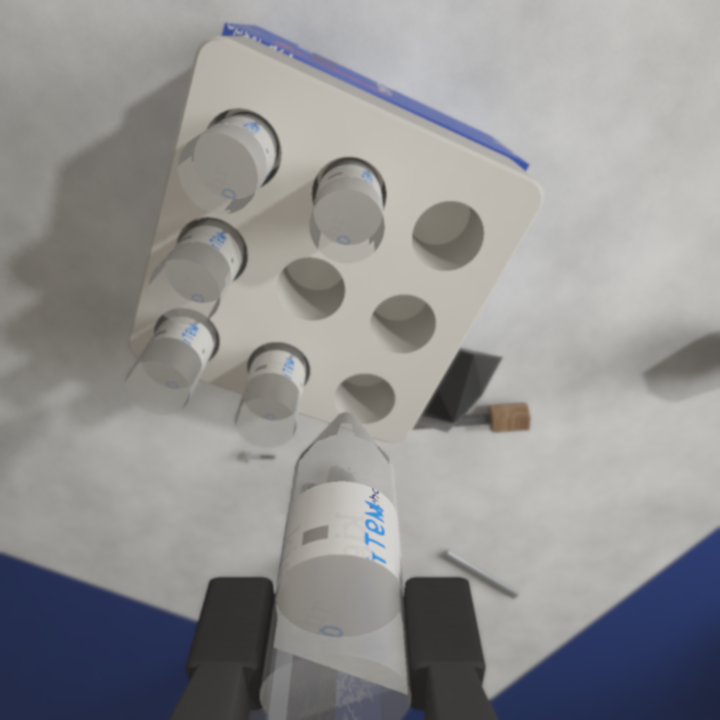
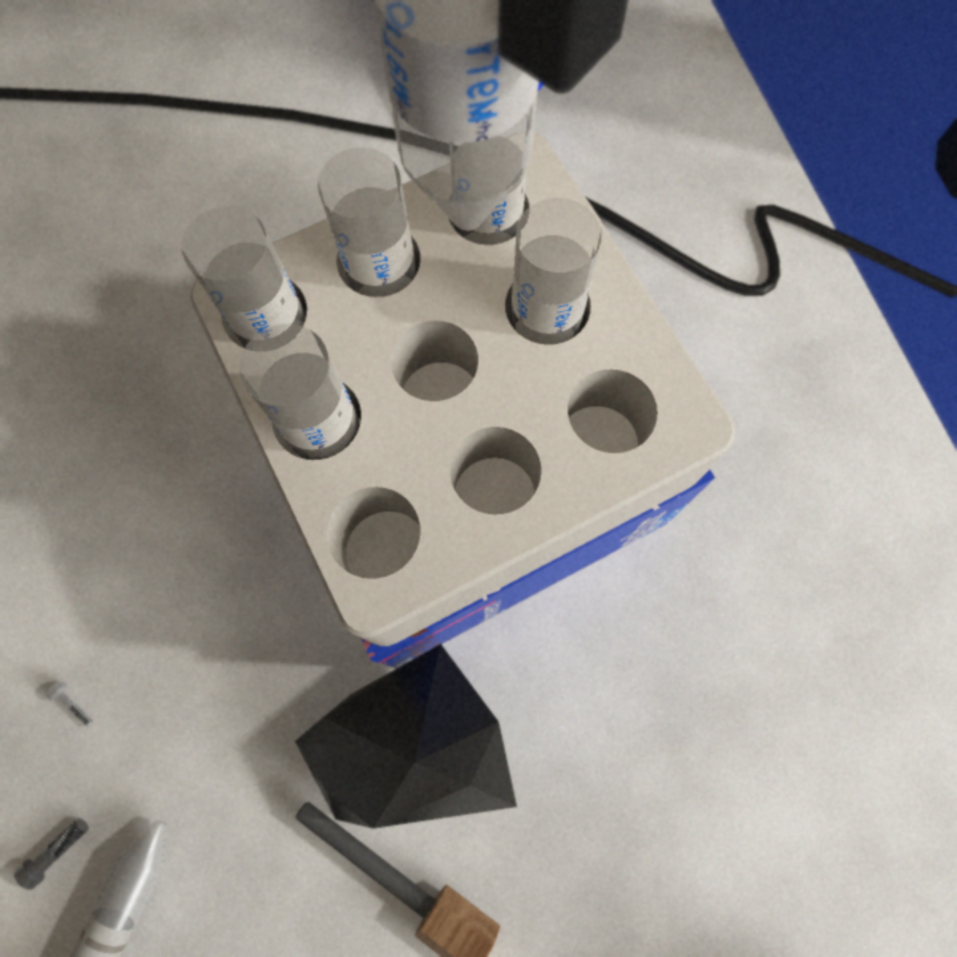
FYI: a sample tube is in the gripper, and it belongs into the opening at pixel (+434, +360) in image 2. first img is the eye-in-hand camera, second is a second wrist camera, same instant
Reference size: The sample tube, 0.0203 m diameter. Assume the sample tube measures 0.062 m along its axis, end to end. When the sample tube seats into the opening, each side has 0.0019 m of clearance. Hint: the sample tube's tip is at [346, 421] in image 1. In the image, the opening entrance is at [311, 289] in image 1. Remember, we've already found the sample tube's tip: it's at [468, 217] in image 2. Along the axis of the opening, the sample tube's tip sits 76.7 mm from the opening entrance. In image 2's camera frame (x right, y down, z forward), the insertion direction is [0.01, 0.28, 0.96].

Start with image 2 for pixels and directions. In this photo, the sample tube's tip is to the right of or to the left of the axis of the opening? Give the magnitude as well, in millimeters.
right, 10.2 mm
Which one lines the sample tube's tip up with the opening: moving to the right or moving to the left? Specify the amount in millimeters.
left, 10.2 mm
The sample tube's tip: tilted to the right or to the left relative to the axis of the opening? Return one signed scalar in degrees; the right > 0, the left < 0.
0
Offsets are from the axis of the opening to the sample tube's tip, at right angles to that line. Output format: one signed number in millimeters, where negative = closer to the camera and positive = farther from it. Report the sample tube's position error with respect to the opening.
-9.6
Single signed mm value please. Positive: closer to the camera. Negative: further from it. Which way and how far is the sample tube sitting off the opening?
9.6
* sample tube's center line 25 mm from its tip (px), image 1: [343, 500]
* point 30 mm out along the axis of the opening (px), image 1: [303, 329]
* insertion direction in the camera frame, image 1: [0.00, -0.50, 0.86]
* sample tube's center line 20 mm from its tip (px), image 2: [465, 136]
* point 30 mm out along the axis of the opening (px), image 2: [426, 306]
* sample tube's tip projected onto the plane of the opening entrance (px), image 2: [475, 389]
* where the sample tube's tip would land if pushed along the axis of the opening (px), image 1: [350, 288]
